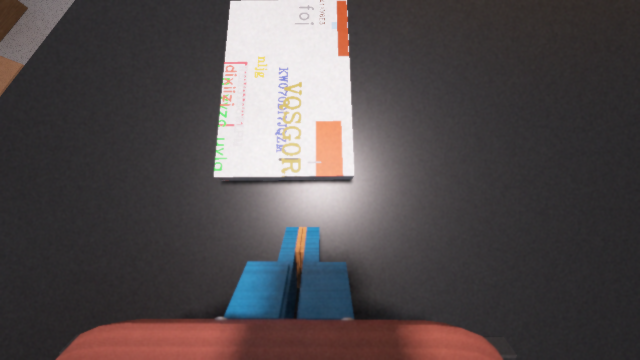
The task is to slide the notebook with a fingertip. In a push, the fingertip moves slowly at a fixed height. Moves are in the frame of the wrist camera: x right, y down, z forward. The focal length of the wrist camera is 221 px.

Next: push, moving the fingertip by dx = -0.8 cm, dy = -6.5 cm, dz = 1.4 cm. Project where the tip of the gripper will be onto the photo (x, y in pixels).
(292, 133)

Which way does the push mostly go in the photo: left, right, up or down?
up

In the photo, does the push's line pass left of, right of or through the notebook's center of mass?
Through it

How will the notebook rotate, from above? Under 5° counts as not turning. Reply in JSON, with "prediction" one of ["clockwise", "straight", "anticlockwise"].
{"prediction": "straight"}
